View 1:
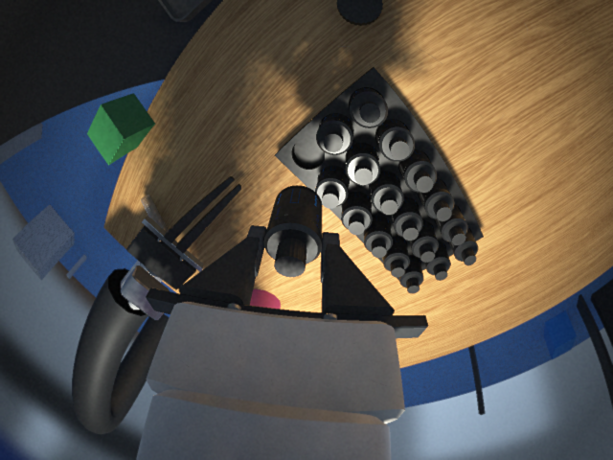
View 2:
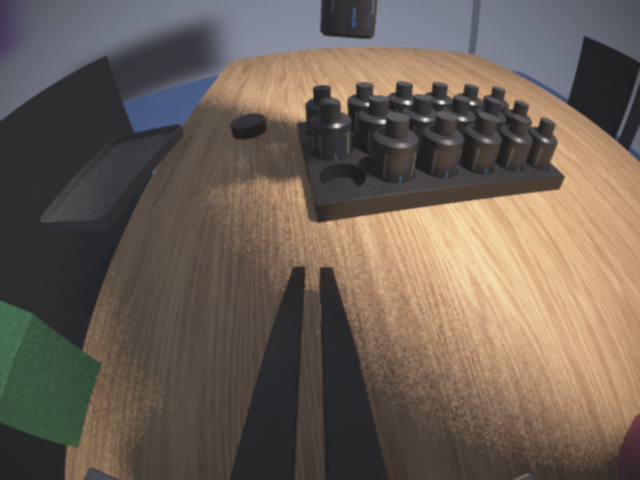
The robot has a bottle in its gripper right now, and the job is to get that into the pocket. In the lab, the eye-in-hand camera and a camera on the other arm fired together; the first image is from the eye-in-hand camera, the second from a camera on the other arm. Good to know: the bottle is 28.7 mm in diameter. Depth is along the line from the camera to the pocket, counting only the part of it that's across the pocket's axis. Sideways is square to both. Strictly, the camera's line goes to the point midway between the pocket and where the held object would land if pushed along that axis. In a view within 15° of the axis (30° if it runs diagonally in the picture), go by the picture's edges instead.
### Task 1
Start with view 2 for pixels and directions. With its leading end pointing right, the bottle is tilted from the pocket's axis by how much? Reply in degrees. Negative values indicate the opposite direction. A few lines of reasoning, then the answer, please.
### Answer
Leading end at [347, 36]
10 mm back along its center line: [348, 19]
If it were straight, that would be at [346, 19]
The difference has a component of 1.7 px right
At about 1.93 px/mm, that's 1.7 / 1.93 = 0.9 mm
Its back end leans asin(0.9 / 10) = 5° that way, so its leading end points left
Final answer: -5
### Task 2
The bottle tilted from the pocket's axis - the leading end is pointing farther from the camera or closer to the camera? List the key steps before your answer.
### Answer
If it were straight, the bottle would be seen about 83° from end-on
It's seen about 88° from end-on
Its back end leans 88 - 83 = 5° farther from the camera, so its leading end points closer to the camera
Final answer: closer
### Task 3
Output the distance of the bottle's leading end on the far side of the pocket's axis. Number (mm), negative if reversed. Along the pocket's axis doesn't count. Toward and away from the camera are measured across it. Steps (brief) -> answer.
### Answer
View 2: leading end at [347, 36], pocket at [342, 176]
View 1: leading end at [298, 204], pocket at [308, 154]
Let g be the gap along the axis, d the offset away from view 2's camera, and s the offset to the right in view 2
s ≈ 4.4 mm
In view 2 it looks 76.7 mm out along the axis: 0.82 g + 0.57 d - 0.01 s = 76.7
In view 1 it looks 29.6 mm out along the axis: 0.38 g - 0.77 d + 0.52 s = 29.6
Solving: g = 88.0 mm, d = 8.0 mm
Final answer: 8.0
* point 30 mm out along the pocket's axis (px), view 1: [302, 166]
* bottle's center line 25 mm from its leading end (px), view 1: [294, 230]
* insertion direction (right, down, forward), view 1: [0.17, -0.60, 0.78]
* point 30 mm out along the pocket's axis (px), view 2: [341, 135]
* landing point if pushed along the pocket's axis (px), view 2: [349, 169]
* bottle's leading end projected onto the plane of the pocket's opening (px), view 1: [317, 154]
